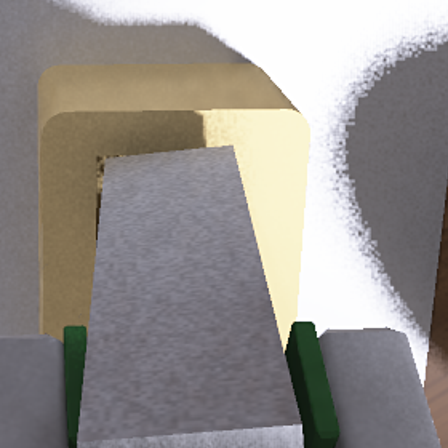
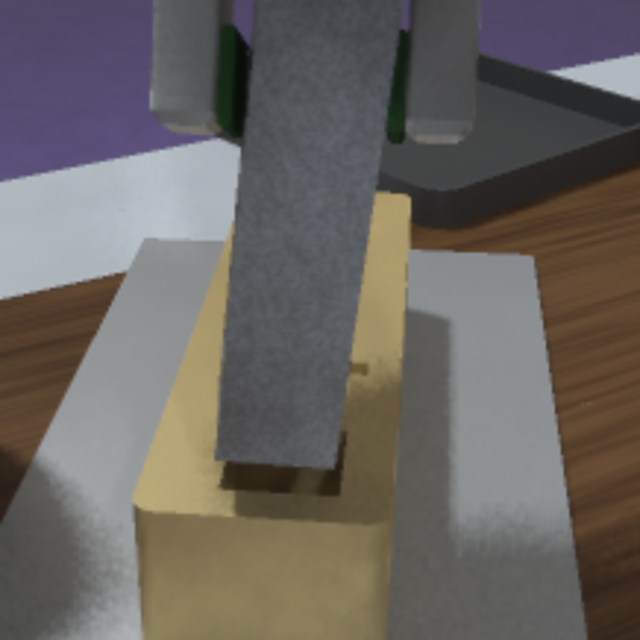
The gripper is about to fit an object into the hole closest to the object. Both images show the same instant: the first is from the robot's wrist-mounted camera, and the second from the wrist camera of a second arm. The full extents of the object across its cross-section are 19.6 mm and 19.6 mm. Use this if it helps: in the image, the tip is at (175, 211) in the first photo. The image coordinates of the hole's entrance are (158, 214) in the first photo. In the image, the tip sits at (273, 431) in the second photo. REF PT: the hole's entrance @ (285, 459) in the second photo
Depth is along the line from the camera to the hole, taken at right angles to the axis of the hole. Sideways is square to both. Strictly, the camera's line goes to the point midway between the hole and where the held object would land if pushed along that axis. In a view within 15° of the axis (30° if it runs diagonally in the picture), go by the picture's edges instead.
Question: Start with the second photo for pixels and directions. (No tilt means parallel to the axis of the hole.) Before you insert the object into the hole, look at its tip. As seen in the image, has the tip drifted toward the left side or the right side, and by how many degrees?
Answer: The left side, 6 degrees
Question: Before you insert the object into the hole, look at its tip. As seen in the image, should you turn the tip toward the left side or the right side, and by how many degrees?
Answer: The right side, 6 degrees
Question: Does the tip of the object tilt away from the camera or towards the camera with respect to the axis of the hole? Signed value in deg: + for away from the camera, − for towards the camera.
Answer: 1
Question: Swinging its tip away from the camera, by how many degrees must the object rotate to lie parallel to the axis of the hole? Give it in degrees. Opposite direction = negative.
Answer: -1
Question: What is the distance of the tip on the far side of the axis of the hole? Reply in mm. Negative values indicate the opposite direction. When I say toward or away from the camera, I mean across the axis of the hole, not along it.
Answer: -3.3
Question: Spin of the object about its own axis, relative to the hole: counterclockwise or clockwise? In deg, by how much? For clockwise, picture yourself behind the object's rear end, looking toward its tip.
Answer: 8° counterclockwise
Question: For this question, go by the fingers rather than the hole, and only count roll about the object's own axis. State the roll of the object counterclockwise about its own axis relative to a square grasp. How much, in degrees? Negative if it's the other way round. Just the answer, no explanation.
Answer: 8
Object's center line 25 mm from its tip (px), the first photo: (180, 275)
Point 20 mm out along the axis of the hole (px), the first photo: (175, 262)
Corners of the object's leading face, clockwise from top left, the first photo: (105, 158), (233, 144), (243, 262), (120, 274)
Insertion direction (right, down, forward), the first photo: [-0.04, -0.33, 0.94]
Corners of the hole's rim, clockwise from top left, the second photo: (235, 424), (347, 431), (339, 496), (217, 489)
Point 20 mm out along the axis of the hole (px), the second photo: (285, 359)
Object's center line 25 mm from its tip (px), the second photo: (289, 301)
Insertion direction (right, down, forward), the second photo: [0.00, 0.88, 0.47]
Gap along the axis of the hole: 7.8 mm
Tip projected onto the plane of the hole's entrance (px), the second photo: (274, 469)
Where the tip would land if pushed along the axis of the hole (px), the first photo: (168, 194)
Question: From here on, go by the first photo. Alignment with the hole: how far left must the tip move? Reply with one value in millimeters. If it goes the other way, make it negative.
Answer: 2.6
